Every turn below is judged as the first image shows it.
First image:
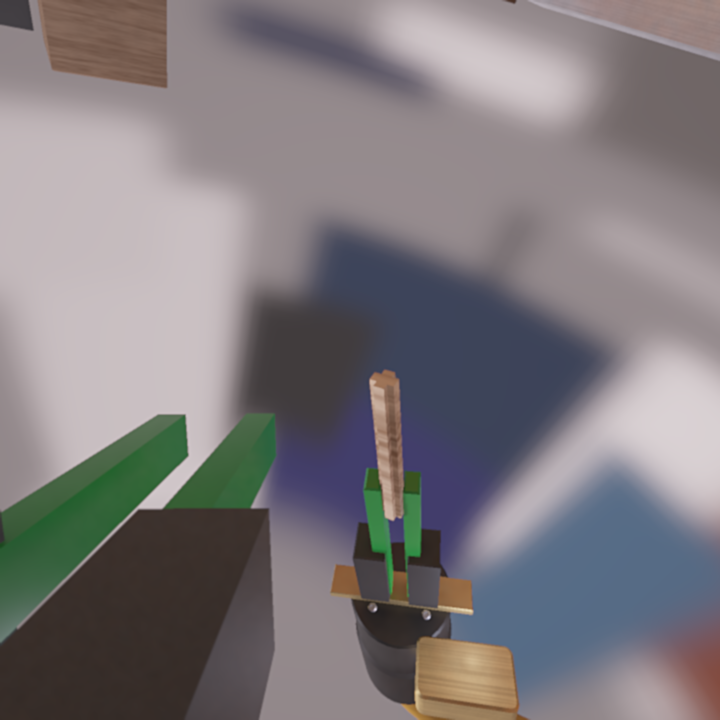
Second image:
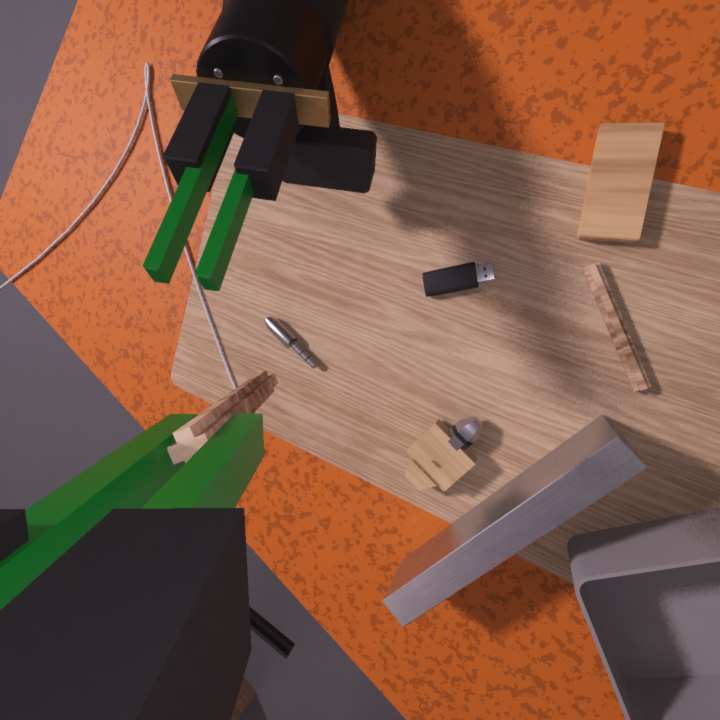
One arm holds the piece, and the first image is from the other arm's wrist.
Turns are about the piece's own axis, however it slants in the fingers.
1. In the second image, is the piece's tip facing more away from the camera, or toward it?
away
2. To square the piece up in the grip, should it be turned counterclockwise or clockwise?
counterclockwise
